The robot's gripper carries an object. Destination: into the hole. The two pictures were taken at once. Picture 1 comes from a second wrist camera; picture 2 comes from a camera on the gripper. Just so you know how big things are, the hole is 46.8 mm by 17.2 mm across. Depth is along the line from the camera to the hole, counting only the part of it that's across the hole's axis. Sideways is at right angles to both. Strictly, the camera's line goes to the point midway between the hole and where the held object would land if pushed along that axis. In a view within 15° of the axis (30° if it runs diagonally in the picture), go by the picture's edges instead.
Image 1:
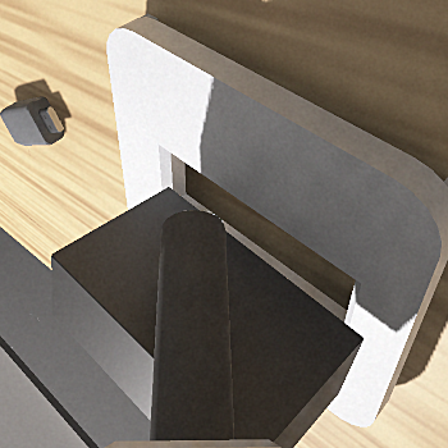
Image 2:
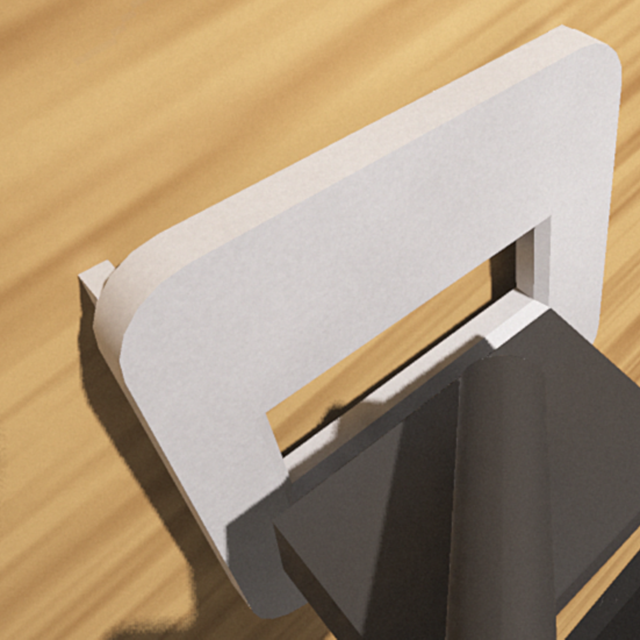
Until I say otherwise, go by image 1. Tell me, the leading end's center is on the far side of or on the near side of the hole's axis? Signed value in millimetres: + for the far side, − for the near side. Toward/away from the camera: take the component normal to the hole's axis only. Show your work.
Image 1: leading end at (249, 282), hole at (246, 239)
Image 2: leading end at (424, 429), hole at (428, 353)
Let g be the gap along the axis, d the offset away from image 1's camera, and s the offset downward in image 1
s ≈ 6.3 mm
In image 1 it looks 4.8 mm out along the axis: 0.87 g + 0.48 d - 0.01 s = 4.8
In image 2 it looks 6.3 mm out along the axis: 0.86 g - 0.35 d - 0.38 s = 6.3
Solving: g = 8.2 mm, d = -4.7 mm
Answer: -4.7

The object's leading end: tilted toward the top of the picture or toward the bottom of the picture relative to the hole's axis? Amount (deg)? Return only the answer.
down, 4°

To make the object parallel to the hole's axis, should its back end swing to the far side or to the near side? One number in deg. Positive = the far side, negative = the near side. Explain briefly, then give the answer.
Leading end at (249, 282)
20 mm back along its center line: (171, 346)
If it were straight, that would be at (171, 358)
The difference has a component of 5.8 px to the near side
At about 1.9 px/mm, that's 5.8 / 1.9 = 3.1 mm
Its back end leans asin(3.1 / 20) = 9° that way, so its leading end points to the far side
Answer: 9

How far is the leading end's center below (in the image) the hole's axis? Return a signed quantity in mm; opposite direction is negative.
6.3

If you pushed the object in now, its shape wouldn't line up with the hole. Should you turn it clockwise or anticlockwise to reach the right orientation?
Turn it anticlockwise.

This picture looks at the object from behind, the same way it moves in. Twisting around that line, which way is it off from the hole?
Clockwise.

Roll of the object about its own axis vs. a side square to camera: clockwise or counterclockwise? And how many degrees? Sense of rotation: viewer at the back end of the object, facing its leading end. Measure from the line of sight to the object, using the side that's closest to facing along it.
counterclockwise, 23°
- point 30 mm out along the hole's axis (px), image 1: (134, 341)
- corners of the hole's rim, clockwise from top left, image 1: (164, 154), (350, 283), (337, 335), (168, 207)
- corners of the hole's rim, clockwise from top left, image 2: (272, 418), (543, 229), (541, 305), (299, 492)
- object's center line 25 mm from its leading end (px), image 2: (558, 573)
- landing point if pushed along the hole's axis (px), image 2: (386, 393)
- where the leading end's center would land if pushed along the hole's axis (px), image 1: (276, 256)

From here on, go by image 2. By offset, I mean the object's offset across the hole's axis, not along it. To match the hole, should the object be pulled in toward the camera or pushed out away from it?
Pushed out

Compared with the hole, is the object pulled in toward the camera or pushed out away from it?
Pulled in
